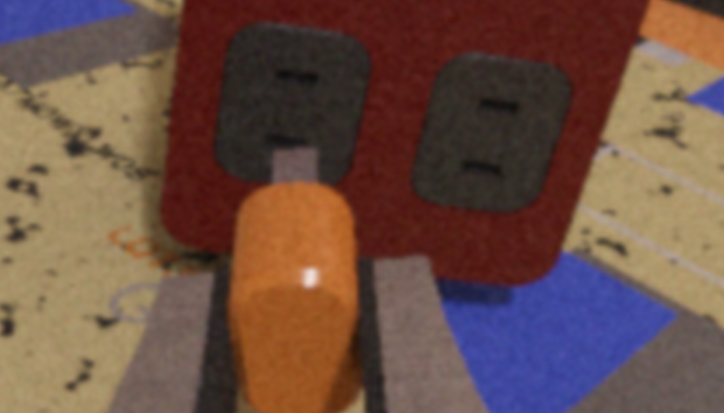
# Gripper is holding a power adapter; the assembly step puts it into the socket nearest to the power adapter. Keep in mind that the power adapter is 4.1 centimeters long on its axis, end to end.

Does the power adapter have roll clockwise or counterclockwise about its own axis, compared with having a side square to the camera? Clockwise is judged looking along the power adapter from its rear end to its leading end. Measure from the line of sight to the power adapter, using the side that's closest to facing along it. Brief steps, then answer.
Across its leading end, its midline runs from (279, 190) to (320, 187)
Square to the camera, that would run from (279, 188) to (320, 189)
So it's rolled about 6° counterclockwise
Final answer: counterclockwise
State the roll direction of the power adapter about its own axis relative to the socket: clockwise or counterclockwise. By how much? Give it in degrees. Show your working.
Across its leading end, its midline runs from (279, 190) to (320, 187)
Matched to the socket, that would run from (279, 186) to (319, 192)
So it's rolled about 15° counterclockwise
Final answer: counterclockwise, 15°
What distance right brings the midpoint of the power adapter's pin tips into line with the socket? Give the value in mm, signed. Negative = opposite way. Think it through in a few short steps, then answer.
Leading end at (299, 189), socket at (291, 110)
Gap along the axis ≈ 28.9 mm
Pushed straight in, it lands at (295, 102)
Its miss has a component of 5.0 px right
Scale that way ≈ 5.72 px/mm
Offset = 5.0 / 5.72 = 0.9 mm
Final answer: -0.9
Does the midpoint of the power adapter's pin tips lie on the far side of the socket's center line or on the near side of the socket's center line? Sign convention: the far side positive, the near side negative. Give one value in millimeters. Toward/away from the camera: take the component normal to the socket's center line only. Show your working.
Leading end at (299, 189), socket at (291, 110)
Gap along the axis ≈ 28.9 mm
Pushed straight in, it lands at (295, 102)
Its miss has a component of 7.7 px to the near side
Scale that way ≈ 5.14 px/mm
Offset = 7.7 / 5.14 = 1.5 mm
Final answer: -1.5
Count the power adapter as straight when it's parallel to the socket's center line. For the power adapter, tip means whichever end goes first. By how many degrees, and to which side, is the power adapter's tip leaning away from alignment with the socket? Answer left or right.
2 degrees, right
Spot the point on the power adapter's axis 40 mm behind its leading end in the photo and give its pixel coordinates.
(297, 351)
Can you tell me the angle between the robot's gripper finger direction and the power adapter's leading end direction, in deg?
0°
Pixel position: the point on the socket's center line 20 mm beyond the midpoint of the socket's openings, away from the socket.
(293, 168)
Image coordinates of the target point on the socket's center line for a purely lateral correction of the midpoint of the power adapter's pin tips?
(294, 197)
